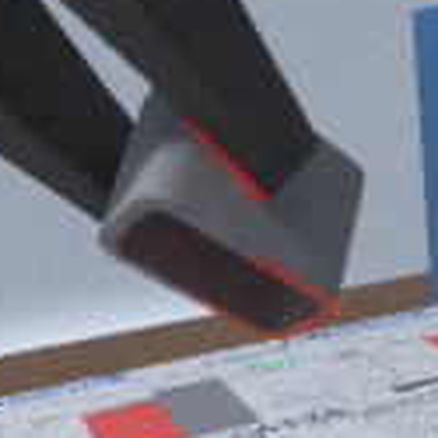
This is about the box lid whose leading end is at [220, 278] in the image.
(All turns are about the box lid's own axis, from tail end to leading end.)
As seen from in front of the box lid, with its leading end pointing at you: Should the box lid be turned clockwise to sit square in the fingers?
no
